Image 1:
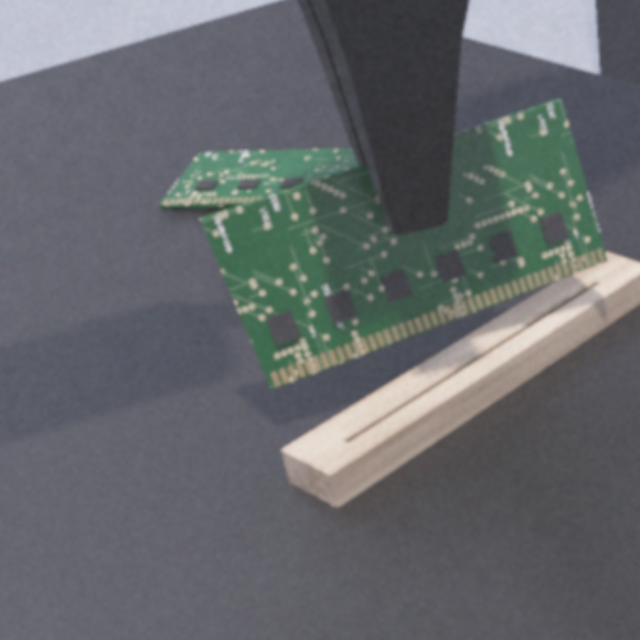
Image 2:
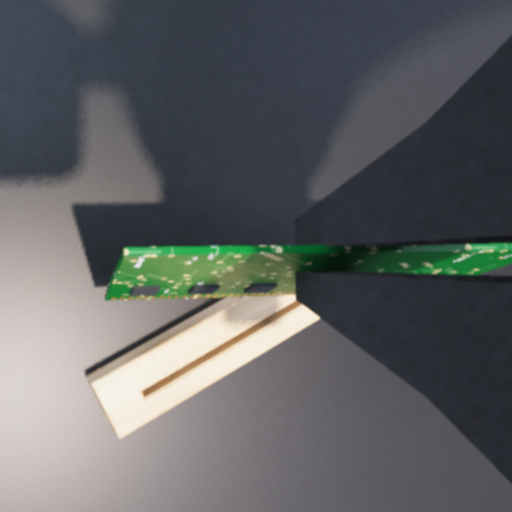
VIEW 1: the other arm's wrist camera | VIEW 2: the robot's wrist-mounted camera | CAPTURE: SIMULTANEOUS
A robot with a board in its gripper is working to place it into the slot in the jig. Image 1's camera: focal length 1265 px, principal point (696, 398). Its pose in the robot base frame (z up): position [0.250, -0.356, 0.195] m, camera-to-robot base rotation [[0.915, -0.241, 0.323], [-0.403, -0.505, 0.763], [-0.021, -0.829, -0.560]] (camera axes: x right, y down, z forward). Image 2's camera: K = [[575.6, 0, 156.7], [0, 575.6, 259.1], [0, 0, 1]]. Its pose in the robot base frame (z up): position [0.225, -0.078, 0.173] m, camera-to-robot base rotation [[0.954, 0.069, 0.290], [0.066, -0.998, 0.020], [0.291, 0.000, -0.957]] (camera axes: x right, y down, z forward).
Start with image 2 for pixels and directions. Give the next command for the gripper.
Tilt the board's back end 14 degrees down in the image and 9 degrees away from the camera, pivoting on its leading end. Twist it 27 degrees counterclockwise, as seen from its back end. Shift the board 5.2 mm down in the image and 7.4 mm away from the camera. Then guide it straight in.
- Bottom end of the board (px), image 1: (446, 322)
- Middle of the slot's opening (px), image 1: (483, 352)
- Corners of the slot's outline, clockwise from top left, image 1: (348, 434), (590, 281), (596, 283), (354, 437)
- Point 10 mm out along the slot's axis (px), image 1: (478, 317)
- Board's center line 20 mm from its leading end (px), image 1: (420, 247)
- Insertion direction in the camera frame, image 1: [0.02, 0.83, 0.56]
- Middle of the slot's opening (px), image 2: (282, 313)
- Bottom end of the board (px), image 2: (274, 293)
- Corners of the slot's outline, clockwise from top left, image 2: (147, 388), (395, 242), (398, 248), (151, 394)
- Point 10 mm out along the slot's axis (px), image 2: (300, 316)
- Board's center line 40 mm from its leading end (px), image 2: (347, 252)
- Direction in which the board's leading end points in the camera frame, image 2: [-0.17, 0.26, 0.95]
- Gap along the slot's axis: 7.5 mm
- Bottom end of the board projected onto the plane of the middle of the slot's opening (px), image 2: (261, 291)
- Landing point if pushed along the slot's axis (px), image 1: (450, 347)
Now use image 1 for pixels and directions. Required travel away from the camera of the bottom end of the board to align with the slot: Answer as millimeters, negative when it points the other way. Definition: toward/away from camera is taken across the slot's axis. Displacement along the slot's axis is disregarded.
-4.4
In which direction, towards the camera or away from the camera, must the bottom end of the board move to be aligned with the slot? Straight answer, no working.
Towards
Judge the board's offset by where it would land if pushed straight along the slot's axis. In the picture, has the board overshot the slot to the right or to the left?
It has overshot to the left.
